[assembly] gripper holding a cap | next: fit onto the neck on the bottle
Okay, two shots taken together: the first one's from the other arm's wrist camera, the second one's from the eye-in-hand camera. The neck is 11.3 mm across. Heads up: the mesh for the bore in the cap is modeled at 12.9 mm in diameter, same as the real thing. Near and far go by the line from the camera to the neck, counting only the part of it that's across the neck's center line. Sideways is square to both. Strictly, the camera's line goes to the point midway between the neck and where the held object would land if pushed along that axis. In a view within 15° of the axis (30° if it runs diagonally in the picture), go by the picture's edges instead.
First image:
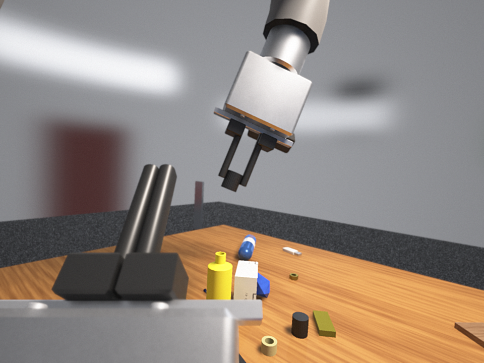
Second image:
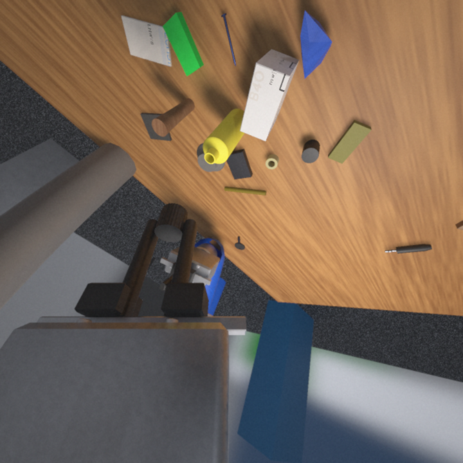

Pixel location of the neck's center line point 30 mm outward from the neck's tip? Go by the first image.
[221, 226]
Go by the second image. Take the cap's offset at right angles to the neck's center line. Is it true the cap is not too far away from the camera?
Yes
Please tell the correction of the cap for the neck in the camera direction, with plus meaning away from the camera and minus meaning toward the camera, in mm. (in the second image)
+3 mm
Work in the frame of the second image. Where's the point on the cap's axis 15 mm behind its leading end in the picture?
[170, 228]
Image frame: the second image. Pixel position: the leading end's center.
[175, 212]
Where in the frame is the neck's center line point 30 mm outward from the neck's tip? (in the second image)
[195, 177]
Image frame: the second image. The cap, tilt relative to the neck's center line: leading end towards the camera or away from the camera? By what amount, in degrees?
Away, 15°
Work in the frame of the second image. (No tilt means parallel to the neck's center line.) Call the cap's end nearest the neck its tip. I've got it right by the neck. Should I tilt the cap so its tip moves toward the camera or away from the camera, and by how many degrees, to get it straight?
Tip toward the camera, 15°
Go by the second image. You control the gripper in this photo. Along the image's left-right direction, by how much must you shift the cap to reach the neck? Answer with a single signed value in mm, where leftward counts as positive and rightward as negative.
+4 mm
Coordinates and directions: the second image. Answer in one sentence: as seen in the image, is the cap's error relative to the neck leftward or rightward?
Its error is rightward.
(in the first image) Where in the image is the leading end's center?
[228, 189]
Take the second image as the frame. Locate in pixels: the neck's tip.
[209, 158]
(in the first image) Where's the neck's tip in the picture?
[220, 253]
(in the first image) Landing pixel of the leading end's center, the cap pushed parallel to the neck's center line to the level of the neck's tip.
[225, 253]
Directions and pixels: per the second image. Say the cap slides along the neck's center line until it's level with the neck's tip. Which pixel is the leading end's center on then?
[214, 159]
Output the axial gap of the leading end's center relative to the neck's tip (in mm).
71 mm
